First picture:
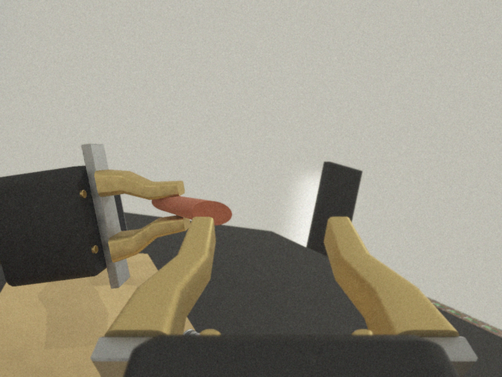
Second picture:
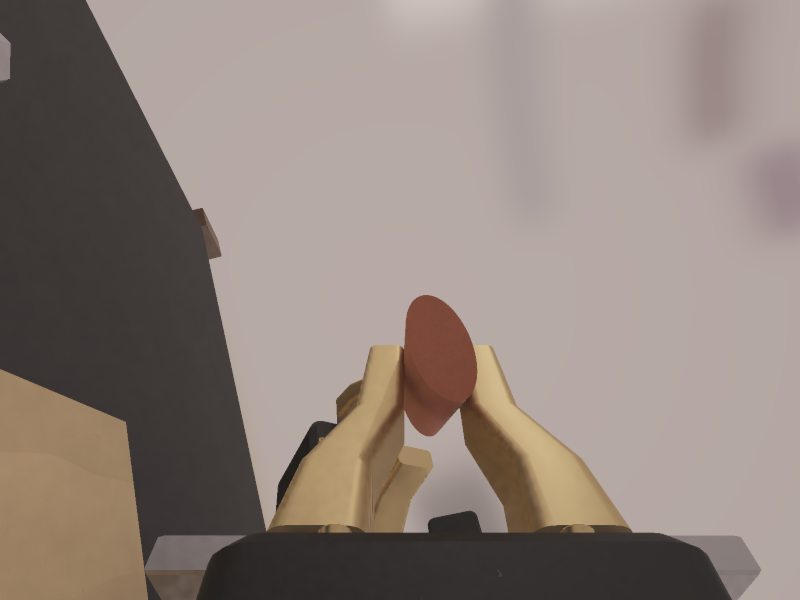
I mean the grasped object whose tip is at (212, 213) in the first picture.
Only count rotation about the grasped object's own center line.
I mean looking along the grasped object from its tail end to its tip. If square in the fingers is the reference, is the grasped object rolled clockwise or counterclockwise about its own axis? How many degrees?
counterclockwise, 20°
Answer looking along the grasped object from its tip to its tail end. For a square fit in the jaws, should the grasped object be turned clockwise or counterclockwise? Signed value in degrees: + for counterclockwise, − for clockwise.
20
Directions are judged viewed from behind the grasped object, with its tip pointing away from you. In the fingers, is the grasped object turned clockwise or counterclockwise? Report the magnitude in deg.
counterclockwise, 20°
